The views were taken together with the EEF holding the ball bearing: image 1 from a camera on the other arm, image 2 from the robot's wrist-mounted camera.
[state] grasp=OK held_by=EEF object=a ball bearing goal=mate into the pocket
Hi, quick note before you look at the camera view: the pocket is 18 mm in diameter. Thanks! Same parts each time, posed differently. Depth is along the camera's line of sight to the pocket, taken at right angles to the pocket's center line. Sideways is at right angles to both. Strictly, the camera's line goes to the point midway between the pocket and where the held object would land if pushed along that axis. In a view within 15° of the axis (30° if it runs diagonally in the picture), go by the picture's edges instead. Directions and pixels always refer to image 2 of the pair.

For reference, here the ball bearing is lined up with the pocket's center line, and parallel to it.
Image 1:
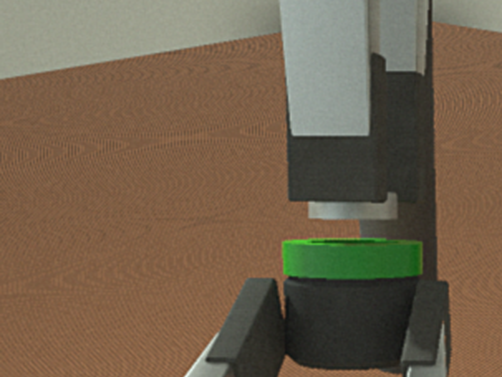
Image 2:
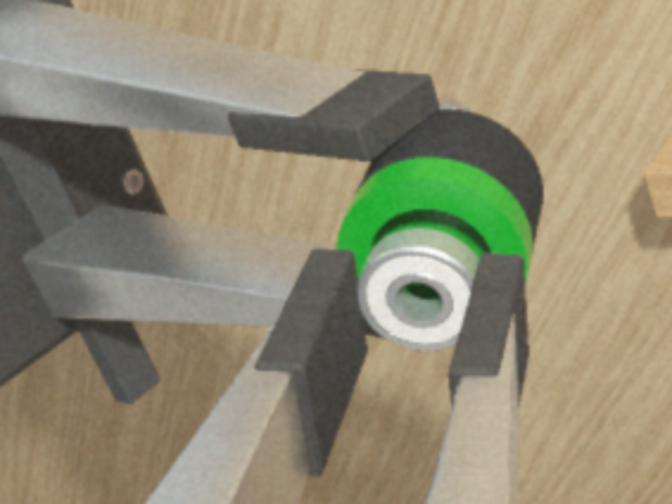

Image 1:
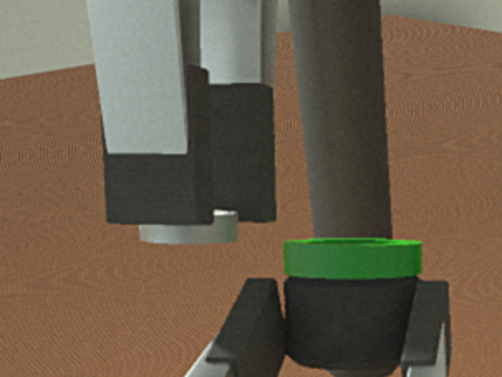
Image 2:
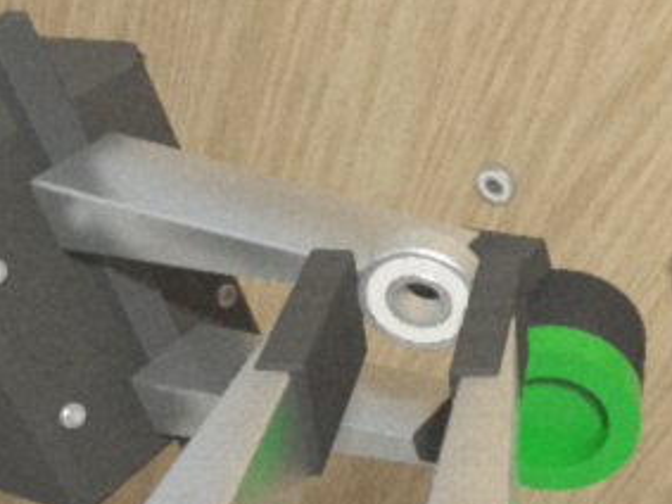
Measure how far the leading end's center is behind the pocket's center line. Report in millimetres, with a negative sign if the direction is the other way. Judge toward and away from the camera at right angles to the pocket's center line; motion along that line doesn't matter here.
-21.1
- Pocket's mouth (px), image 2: [550, 423]
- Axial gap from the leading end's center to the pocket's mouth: 0.5 mm

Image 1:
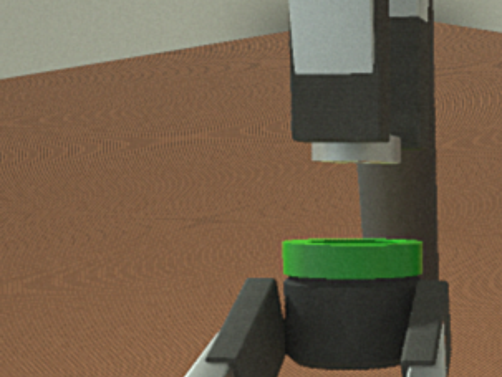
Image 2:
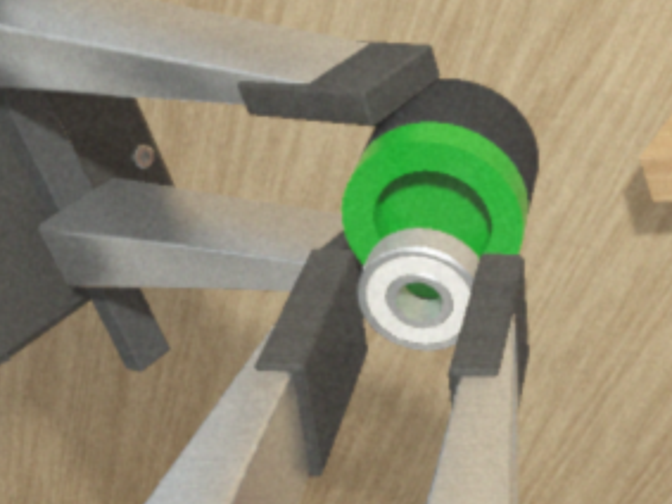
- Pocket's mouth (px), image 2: [432, 223]
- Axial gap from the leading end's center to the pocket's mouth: 15.9 mm

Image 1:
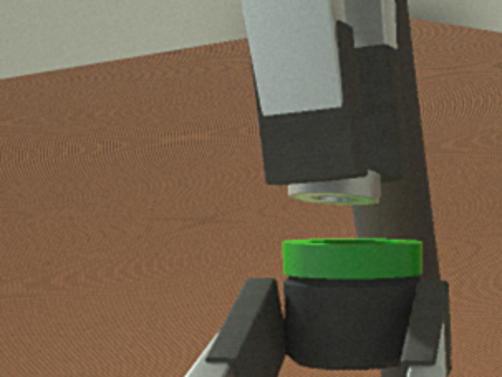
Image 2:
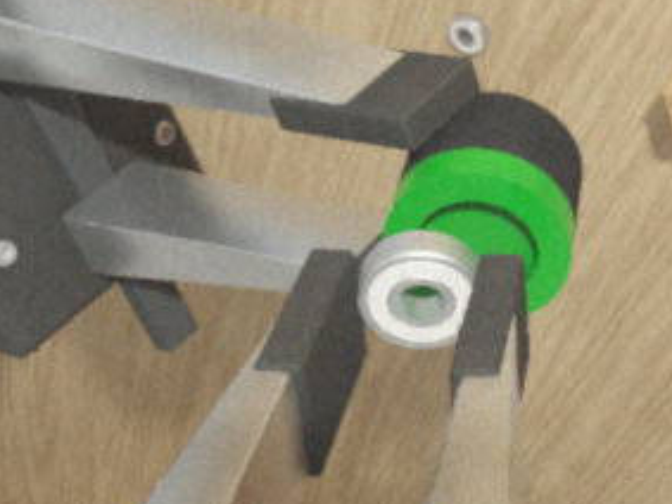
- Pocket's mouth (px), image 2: [477, 251]
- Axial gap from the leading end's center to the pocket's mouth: 8.5 mm

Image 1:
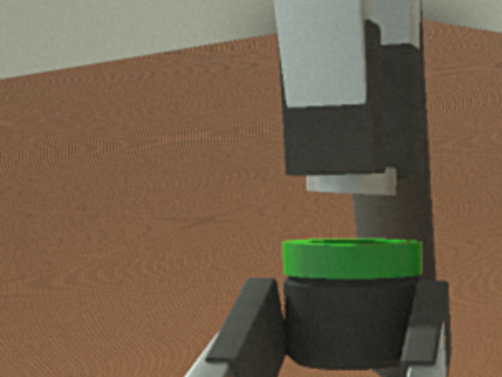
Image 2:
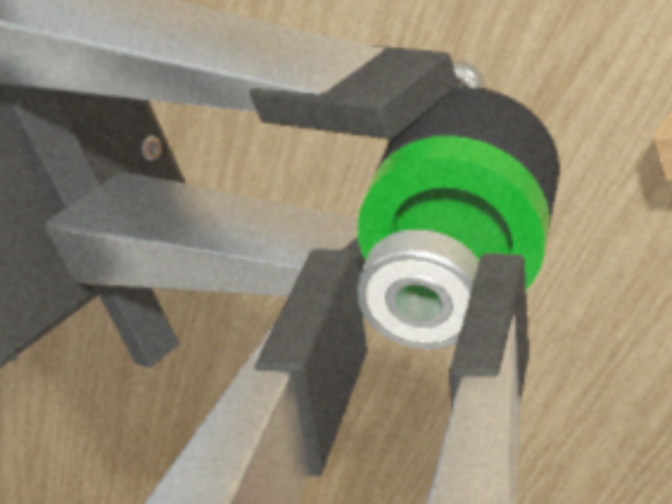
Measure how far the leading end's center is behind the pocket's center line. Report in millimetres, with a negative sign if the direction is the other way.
1.0
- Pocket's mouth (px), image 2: [451, 239]
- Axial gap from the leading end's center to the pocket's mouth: 9.8 mm

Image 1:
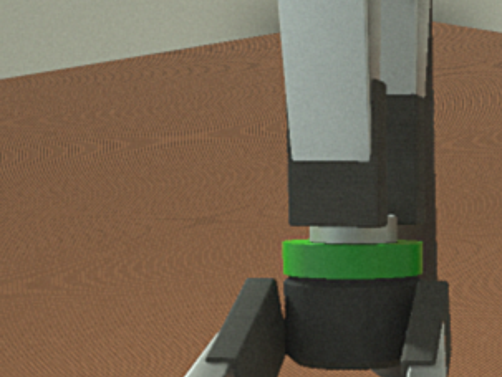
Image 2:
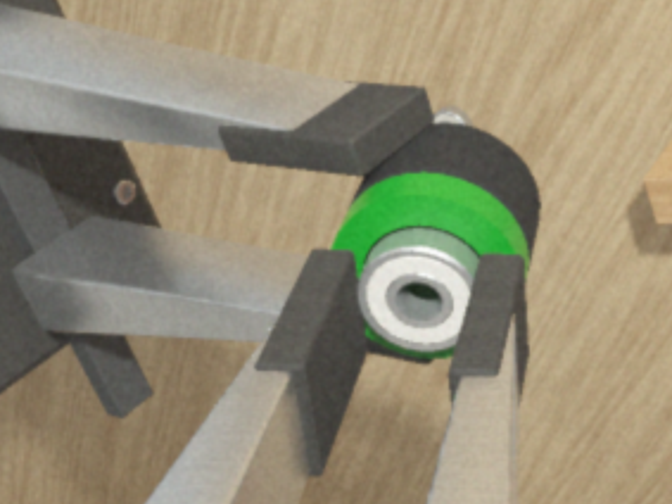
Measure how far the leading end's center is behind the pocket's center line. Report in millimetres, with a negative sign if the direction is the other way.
0.0
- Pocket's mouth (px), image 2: [426, 280]
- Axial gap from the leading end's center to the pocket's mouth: 0.2 mm
